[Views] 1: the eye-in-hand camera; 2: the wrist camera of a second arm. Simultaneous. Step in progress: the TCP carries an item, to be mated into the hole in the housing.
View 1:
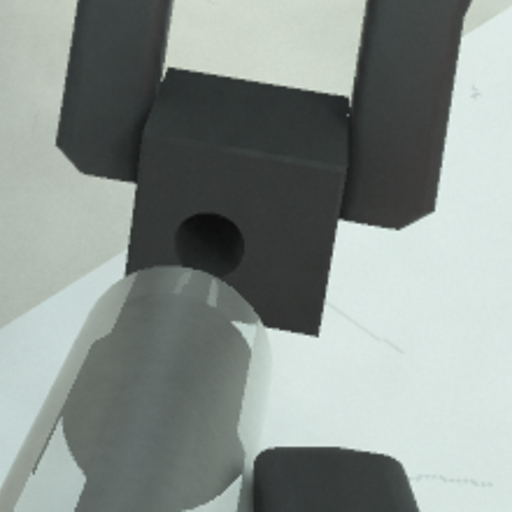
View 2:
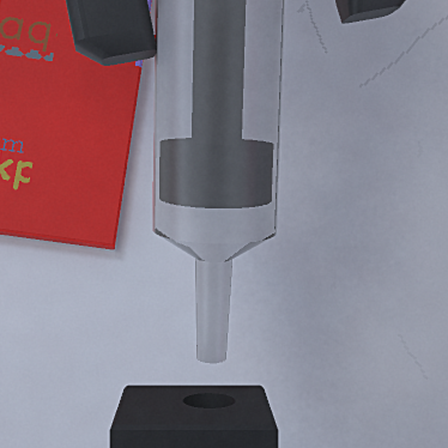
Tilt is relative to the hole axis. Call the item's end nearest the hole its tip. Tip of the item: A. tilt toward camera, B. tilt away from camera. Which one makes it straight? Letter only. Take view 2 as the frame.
A
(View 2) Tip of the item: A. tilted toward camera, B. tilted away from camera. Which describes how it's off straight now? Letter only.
B
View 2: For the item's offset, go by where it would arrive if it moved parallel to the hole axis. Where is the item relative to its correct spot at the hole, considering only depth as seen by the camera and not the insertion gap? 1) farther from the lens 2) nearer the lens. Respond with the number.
1
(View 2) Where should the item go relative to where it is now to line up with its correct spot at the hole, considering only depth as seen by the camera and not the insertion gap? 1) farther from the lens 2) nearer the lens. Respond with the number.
2
